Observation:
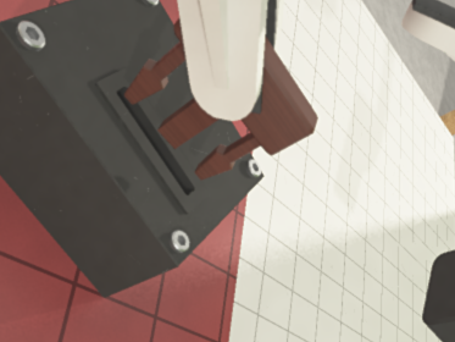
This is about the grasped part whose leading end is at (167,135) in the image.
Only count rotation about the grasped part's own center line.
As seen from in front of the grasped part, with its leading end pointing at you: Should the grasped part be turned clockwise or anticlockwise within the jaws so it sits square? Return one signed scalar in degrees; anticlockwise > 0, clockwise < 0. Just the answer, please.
0
